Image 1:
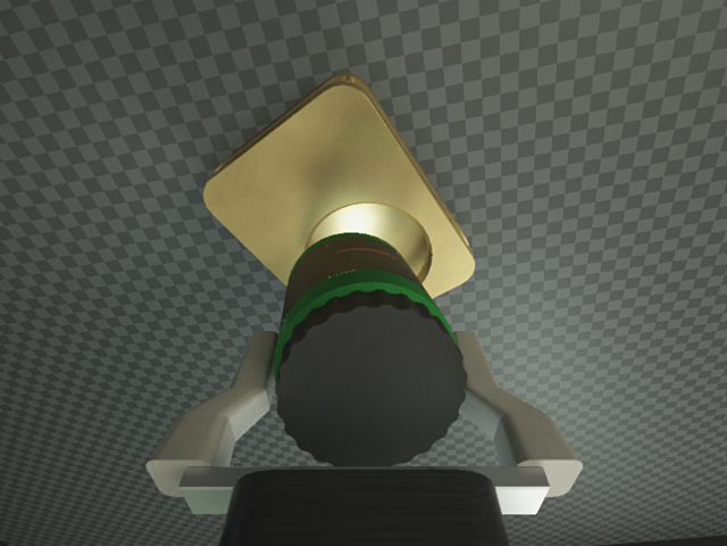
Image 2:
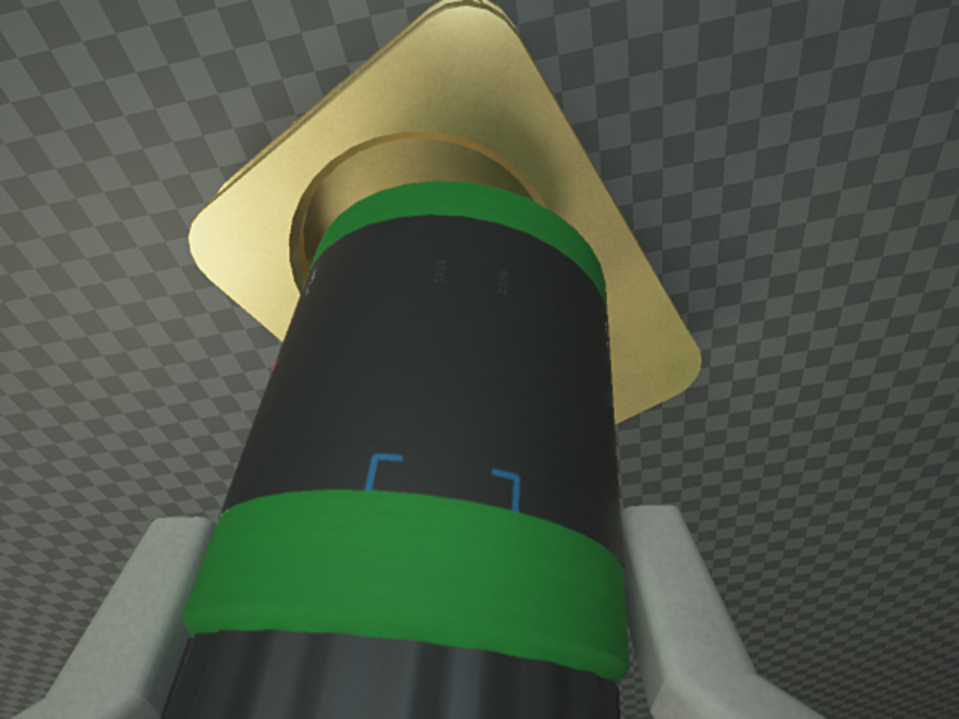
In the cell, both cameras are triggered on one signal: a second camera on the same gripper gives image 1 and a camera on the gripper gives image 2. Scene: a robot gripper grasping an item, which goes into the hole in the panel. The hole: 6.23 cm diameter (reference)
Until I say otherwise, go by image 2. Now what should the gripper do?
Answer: Tilt the item's back end 5° to the right and 18° nearer to the camera, pivoting on its leading end. Shift the item 8.3 mm to the left and 5.9 mm further from the camera. Then guide it straight in.
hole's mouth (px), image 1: (368, 259)
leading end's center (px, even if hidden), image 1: (350, 292)
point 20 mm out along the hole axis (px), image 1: (368, 283)
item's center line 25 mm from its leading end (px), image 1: (355, 313)
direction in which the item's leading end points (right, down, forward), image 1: [-0.11, -0.31, 0.94]
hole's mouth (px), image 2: (425, 269)
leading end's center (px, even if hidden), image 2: (460, 293)
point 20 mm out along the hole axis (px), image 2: (421, 313)
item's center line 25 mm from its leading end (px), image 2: (446, 392)
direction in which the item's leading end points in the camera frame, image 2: [0.09, -0.81, 0.58]
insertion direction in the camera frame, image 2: [-0.03, -0.61, 0.79]
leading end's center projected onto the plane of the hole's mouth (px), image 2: (460, 250)
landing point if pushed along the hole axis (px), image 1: (351, 267)
